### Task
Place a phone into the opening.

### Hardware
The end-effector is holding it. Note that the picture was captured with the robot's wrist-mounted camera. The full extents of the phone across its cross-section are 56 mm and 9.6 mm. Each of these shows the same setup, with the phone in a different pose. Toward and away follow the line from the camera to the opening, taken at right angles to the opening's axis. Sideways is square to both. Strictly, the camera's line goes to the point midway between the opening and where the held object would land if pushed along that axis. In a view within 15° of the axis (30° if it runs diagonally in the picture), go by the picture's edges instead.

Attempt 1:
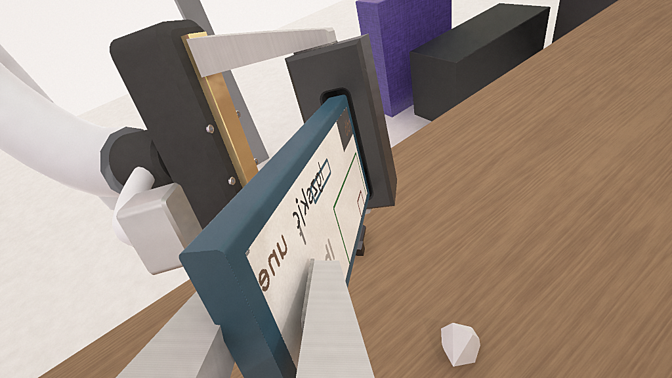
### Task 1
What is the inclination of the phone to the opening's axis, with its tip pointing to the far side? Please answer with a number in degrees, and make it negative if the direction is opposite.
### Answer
0

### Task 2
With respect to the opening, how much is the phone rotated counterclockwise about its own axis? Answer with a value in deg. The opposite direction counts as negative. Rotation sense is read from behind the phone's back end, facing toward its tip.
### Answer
0

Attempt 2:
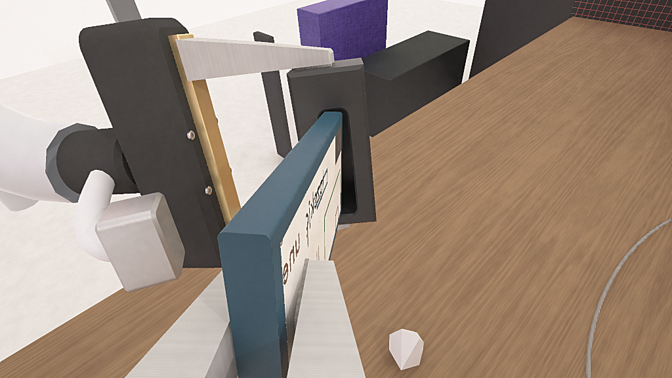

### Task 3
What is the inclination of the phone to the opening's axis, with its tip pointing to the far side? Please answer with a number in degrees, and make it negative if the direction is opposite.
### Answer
3

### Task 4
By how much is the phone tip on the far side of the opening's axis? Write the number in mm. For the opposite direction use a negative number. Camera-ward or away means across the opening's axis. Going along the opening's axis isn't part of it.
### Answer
-1.3

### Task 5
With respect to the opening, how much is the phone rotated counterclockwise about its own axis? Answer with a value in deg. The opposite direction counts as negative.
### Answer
-7

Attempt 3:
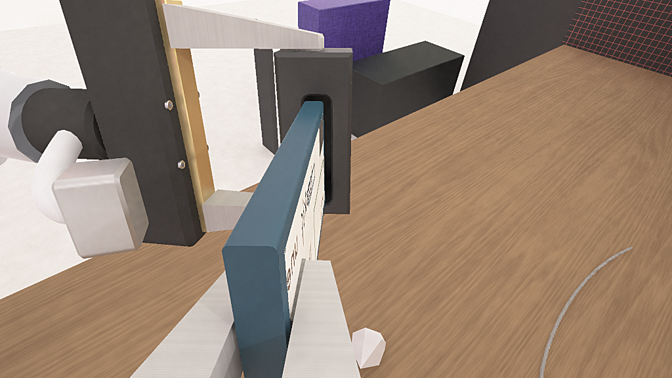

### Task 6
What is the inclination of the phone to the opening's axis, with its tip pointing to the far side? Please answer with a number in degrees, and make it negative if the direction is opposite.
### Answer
0

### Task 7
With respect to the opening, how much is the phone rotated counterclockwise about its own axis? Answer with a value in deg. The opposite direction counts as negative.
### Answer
0

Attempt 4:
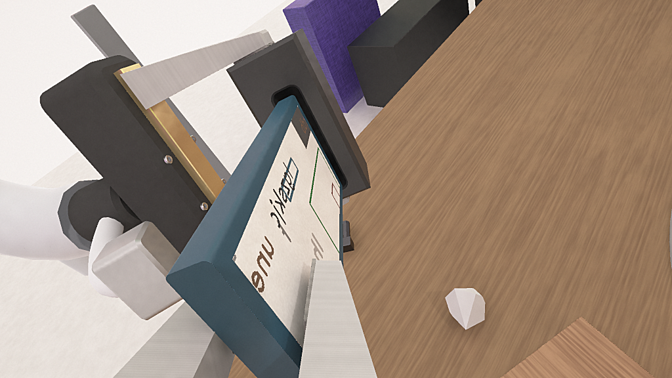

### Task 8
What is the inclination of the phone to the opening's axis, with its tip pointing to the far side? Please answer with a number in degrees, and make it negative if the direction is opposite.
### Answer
0

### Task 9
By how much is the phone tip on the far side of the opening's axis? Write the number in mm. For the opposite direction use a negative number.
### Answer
1.8

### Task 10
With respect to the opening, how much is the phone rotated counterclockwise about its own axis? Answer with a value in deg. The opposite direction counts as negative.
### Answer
0

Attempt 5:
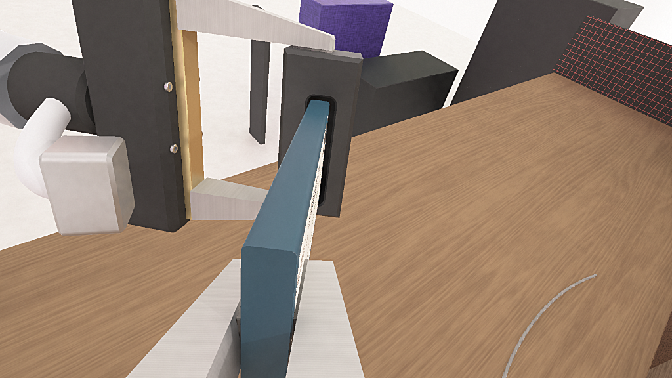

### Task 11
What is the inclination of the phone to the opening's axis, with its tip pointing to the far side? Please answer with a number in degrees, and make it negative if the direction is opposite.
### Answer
0

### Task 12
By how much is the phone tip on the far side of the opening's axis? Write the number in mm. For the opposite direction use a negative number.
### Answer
-0.5

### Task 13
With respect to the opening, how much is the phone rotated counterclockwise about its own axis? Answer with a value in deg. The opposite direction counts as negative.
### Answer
0
